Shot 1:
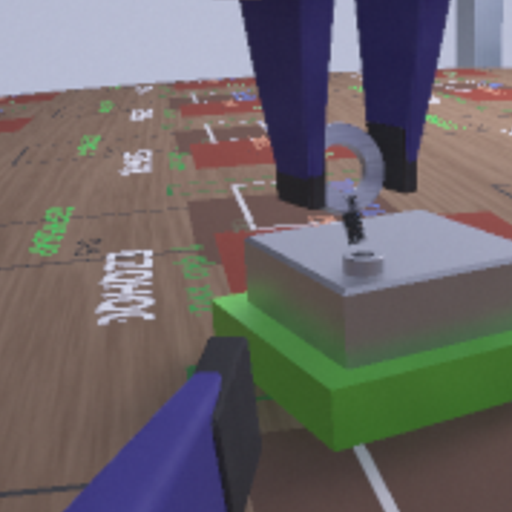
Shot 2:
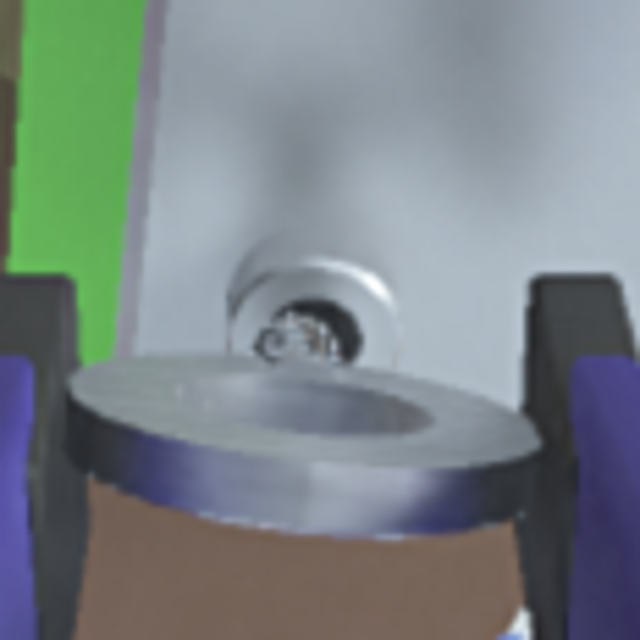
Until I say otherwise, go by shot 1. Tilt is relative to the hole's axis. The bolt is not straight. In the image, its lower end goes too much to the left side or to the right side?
right
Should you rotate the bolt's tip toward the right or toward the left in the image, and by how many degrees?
Toward the left, 11°
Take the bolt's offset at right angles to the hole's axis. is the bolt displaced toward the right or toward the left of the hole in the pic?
toward the left
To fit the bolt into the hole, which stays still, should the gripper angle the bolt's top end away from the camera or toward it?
Angle the top end 18 degrees toward the camera.
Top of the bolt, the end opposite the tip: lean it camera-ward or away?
Camera-ward
